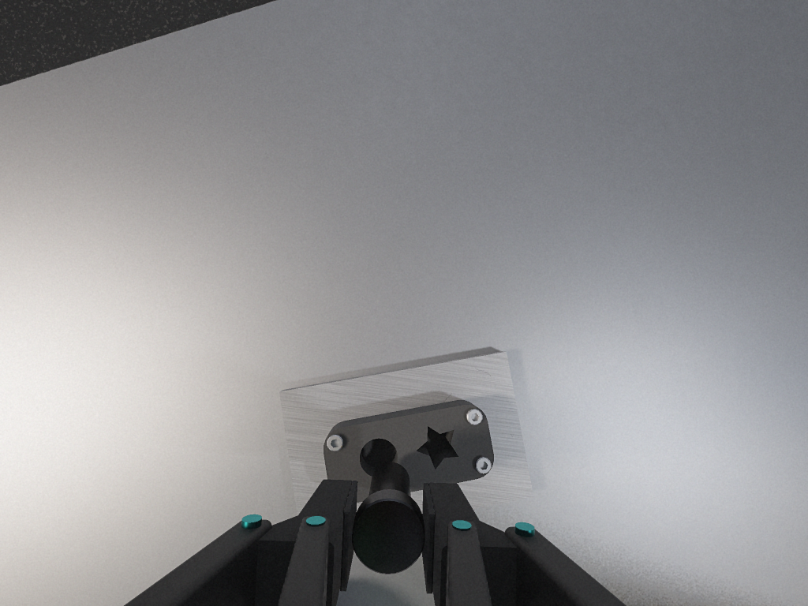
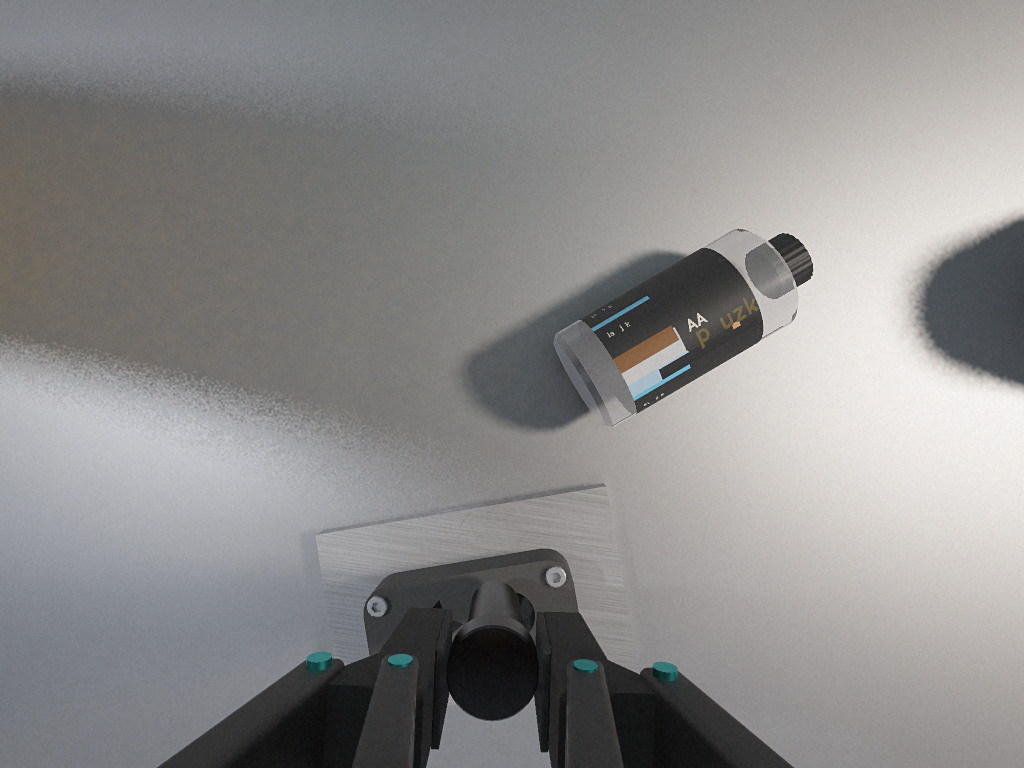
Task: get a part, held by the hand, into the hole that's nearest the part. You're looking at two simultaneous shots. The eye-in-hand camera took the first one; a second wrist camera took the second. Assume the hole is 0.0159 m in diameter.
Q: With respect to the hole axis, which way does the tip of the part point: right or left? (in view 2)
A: Left
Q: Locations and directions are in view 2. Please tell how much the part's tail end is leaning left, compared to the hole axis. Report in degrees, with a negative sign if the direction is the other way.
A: -2
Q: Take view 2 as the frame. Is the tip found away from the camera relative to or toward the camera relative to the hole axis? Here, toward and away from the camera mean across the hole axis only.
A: Toward
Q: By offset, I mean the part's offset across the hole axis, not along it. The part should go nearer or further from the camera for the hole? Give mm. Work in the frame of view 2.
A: Further, 6.3 mm.
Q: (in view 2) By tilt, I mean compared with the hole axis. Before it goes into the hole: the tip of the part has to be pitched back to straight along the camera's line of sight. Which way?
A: Toward the lens
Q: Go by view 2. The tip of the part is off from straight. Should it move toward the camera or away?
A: toward
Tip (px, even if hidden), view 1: (390, 480)
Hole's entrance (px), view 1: (378, 457)
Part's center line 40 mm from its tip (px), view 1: (388, 526)
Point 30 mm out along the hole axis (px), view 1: (378, 481)
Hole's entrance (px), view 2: (510, 616)
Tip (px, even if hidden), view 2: (495, 604)
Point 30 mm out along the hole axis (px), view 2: (508, 659)
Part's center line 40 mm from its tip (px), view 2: (493, 661)
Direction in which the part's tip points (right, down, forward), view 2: [-0.02, 0.06, 1.00]
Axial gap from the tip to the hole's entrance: 8.3 mm
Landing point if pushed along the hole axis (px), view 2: (496, 595)
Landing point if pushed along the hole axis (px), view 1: (390, 474)
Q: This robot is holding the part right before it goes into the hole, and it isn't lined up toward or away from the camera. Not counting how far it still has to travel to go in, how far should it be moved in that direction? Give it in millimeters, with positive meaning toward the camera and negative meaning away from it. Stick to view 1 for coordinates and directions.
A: +6.9 mm
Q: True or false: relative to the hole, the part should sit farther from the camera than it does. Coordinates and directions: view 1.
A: False
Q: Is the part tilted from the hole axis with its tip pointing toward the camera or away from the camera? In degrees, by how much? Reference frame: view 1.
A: Toward, 1°
